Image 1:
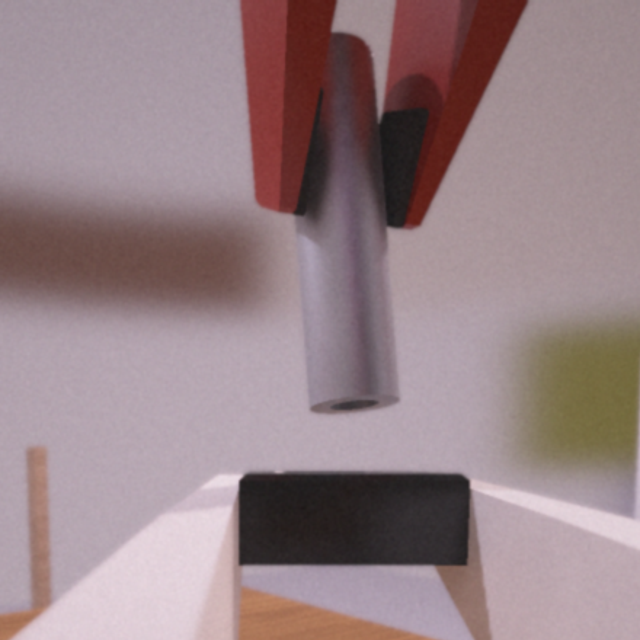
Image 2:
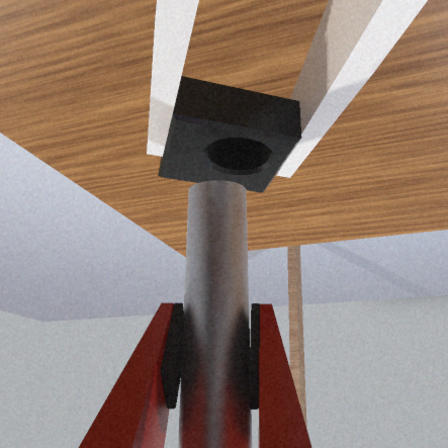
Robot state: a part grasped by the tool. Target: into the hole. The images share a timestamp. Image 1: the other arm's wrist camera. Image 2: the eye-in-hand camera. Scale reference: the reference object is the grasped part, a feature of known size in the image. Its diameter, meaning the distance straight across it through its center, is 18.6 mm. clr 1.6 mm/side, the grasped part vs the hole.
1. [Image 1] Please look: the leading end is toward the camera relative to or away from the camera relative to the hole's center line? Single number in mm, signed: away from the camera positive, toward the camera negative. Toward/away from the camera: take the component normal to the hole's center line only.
1.5
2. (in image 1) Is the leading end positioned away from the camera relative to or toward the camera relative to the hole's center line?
Away
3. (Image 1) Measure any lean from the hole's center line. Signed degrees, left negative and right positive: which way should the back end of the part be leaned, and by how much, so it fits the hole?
+5°
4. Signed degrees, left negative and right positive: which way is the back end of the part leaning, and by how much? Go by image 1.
-5°
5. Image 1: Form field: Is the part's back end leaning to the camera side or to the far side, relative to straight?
The back end leans 5° to the far side.
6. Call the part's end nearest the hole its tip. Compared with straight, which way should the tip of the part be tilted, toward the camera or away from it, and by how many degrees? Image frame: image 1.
Away from the camera, 5°
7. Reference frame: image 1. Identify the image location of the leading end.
(354, 405)
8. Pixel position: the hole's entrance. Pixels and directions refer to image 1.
(323, 472)
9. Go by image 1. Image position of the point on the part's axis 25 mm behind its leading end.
(344, 284)
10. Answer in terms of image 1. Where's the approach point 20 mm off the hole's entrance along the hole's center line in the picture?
(324, 373)
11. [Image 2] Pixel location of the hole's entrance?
(238, 157)
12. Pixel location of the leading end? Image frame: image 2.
(217, 191)
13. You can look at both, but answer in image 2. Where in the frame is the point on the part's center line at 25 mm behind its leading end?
(216, 269)
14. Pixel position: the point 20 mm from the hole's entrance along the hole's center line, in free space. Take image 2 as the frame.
(236, 210)
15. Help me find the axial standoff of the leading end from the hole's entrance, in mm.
13.7 mm
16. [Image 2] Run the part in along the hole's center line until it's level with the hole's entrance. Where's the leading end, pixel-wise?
(220, 155)
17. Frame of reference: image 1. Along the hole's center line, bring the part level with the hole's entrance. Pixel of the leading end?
(353, 472)
